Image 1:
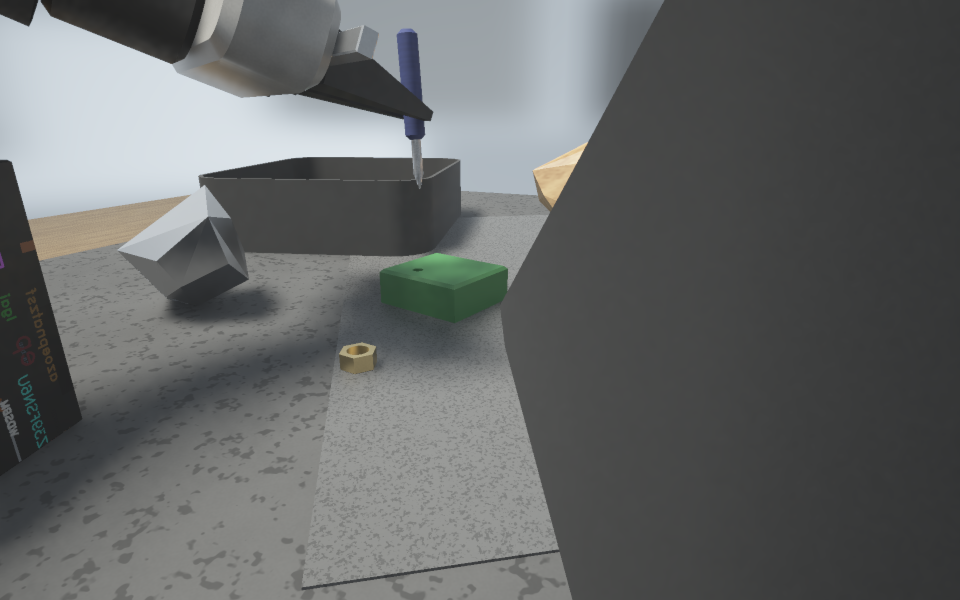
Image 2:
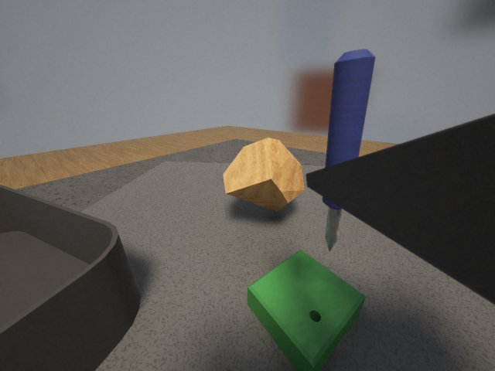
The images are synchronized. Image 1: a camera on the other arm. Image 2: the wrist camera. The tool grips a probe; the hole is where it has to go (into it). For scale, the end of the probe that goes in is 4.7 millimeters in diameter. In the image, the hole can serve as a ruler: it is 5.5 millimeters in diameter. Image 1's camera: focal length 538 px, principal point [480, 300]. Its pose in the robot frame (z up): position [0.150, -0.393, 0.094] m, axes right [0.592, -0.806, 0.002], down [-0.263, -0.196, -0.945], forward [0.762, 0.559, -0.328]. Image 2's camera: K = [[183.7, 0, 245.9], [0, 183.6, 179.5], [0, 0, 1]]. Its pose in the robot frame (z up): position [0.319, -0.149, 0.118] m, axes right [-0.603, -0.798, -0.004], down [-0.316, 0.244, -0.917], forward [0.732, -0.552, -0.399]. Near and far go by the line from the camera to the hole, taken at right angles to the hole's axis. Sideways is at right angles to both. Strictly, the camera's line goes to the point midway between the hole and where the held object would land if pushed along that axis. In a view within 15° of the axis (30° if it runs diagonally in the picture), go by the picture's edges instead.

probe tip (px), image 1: [419, 188]
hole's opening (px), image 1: [417, 269]
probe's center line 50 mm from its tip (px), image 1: [410, 78]
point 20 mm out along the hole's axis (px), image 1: [416, 231]
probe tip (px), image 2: [329, 250]
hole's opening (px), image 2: [315, 315]
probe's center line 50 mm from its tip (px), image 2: [344, 131]
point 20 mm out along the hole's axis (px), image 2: [321, 288]
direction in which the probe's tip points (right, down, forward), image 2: [0.10, 0.90, 0.43]
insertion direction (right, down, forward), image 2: [0.00, 0.92, 0.40]
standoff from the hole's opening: 41 mm
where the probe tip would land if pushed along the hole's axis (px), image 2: [315, 311]
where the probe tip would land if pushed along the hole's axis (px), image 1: [422, 269]
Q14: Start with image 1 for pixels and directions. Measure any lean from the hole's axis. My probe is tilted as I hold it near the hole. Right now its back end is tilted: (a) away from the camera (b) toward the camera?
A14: a
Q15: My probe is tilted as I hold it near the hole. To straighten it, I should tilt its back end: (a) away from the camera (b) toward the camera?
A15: b
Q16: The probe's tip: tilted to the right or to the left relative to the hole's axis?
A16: right
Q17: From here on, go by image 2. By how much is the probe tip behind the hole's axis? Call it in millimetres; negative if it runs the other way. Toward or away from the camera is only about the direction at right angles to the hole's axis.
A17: 2
